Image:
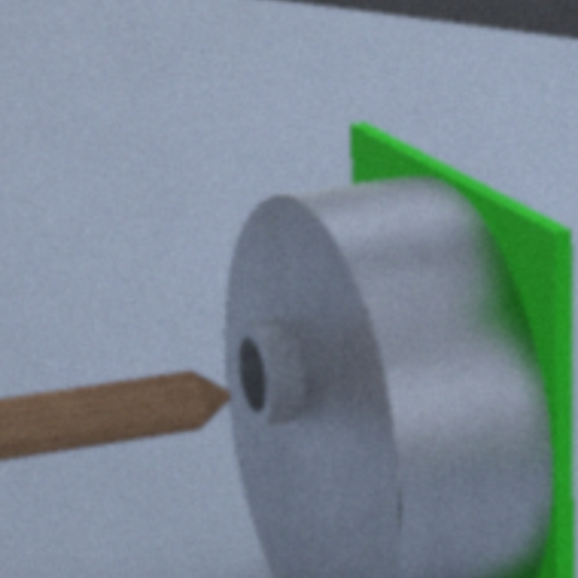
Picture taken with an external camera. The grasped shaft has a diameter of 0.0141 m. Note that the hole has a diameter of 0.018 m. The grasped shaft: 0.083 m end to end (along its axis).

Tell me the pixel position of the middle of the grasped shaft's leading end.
(228, 395)
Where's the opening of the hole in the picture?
(252, 374)
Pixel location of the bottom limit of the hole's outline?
(258, 412)
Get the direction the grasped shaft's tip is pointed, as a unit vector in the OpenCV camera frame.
[0.95, -0.11, 0.29]
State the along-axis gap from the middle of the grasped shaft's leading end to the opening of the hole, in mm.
6
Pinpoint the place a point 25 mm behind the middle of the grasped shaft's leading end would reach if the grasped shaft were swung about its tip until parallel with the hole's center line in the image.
(127, 410)
